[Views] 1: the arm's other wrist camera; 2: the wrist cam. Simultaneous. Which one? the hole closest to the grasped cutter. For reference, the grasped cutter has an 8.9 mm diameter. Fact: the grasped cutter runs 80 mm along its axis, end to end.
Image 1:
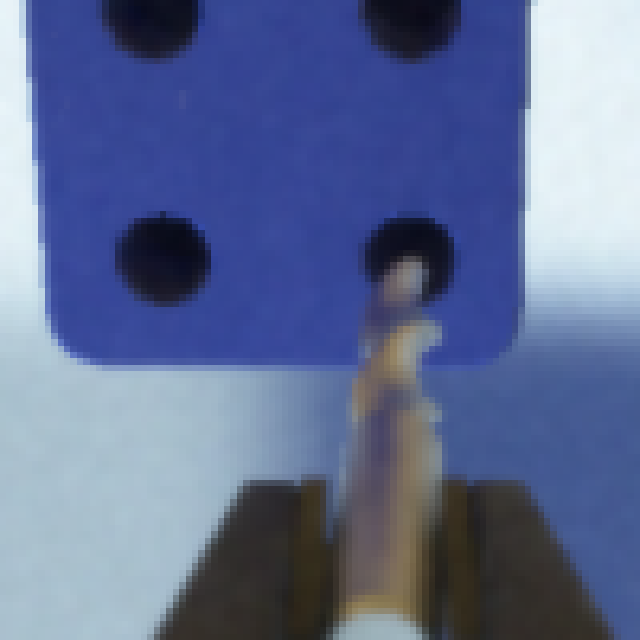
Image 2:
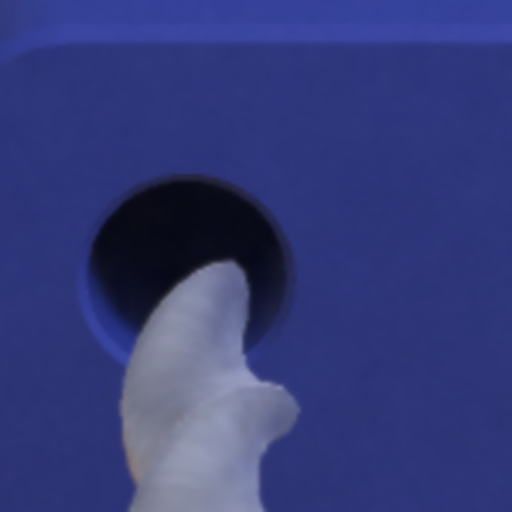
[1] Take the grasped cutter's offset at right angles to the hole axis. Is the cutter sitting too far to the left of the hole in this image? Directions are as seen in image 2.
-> No

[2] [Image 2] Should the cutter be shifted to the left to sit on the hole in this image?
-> Yes
